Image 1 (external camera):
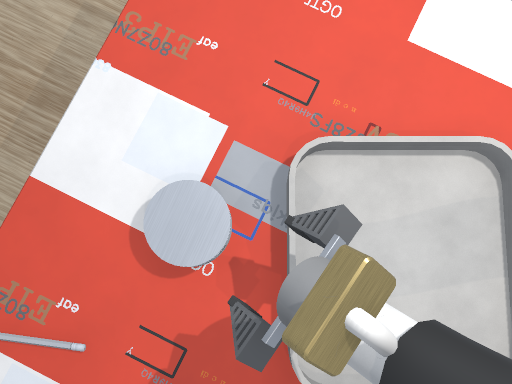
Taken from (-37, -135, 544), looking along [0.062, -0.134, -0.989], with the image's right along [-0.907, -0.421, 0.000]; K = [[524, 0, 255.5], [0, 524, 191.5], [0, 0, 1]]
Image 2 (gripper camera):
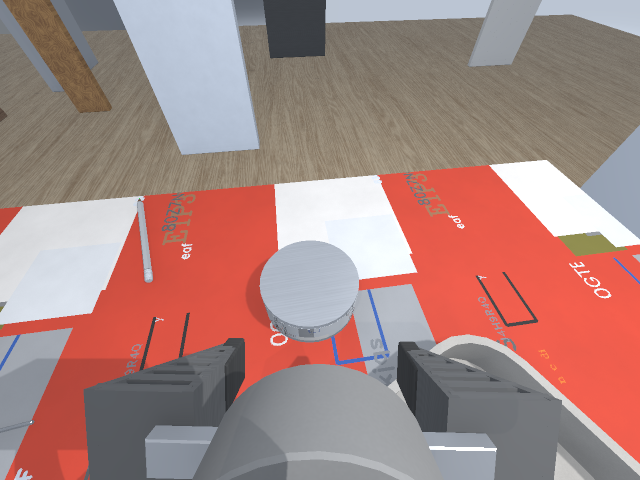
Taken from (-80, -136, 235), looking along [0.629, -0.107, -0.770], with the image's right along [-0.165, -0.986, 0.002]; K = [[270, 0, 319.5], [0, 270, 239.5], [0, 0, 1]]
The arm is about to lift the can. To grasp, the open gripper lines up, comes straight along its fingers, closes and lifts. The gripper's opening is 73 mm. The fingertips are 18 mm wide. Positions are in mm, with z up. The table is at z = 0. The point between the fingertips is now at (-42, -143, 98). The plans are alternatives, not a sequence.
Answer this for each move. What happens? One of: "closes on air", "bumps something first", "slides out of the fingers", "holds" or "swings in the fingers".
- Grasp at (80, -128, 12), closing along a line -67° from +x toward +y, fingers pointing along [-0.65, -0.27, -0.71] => closes on air
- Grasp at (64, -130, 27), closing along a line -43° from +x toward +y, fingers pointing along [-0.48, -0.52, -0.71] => bumps something first
